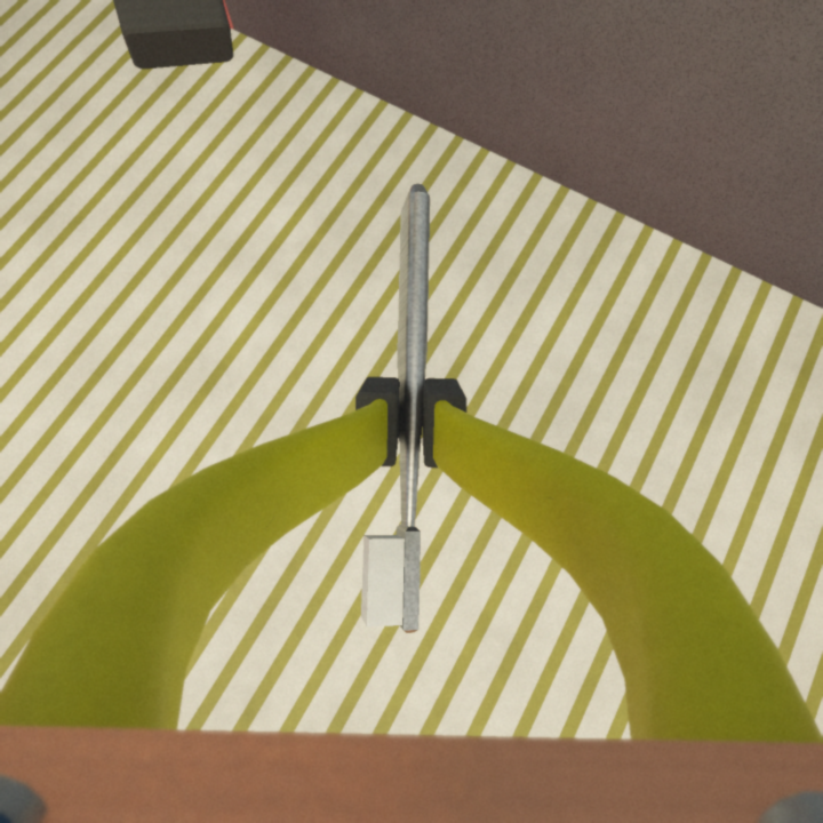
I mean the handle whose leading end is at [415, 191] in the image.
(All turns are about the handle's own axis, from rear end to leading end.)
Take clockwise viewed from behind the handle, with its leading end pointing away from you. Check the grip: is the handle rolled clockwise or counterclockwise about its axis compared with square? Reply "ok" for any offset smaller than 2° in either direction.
Clockwise

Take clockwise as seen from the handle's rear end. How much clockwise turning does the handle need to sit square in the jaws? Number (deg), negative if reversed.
-14.0

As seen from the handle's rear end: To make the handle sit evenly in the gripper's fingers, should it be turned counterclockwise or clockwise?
Counterclockwise

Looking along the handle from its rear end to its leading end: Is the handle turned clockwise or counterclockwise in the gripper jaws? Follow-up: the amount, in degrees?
14.0° clockwise
